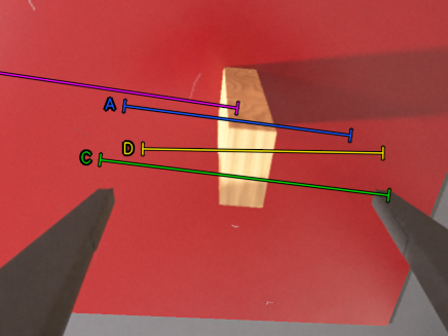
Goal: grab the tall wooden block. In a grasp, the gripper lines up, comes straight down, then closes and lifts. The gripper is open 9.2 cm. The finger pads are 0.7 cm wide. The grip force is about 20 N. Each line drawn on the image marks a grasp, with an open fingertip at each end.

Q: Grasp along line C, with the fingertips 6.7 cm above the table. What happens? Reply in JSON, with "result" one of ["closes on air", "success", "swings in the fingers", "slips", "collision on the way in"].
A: {"result": "closes on air"}
